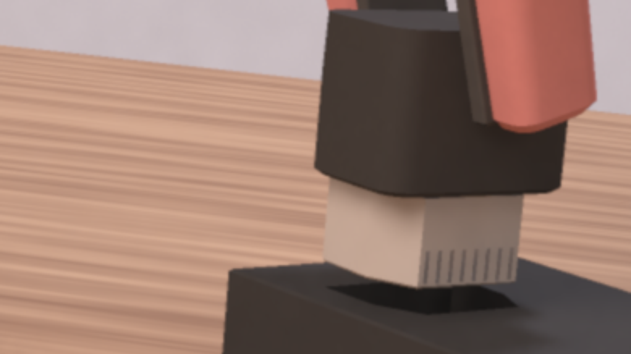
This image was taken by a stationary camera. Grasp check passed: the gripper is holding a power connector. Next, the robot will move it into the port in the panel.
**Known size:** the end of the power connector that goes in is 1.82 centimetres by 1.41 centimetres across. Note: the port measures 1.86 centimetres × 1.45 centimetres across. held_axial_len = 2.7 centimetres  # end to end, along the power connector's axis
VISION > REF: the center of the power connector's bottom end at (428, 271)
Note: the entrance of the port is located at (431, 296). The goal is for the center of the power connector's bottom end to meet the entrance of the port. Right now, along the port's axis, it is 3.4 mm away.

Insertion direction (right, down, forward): [-0.08, 0.97, 0.21]
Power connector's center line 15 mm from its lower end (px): (441, 134)
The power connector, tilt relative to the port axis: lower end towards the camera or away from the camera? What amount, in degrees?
0.0°
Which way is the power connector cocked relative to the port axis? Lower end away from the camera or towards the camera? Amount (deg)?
0.0°
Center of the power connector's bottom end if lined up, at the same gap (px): (434, 265)
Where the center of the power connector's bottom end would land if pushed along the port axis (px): (425, 302)
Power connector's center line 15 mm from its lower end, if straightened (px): (441, 134)
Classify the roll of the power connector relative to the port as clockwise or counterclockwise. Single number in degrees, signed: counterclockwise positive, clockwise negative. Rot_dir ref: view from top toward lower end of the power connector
-4.4
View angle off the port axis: 77.8°
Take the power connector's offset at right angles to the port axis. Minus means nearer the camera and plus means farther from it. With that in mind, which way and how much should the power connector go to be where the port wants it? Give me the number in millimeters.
+3.6 mm
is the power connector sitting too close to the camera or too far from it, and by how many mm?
too close to the camera, 3.6 mm
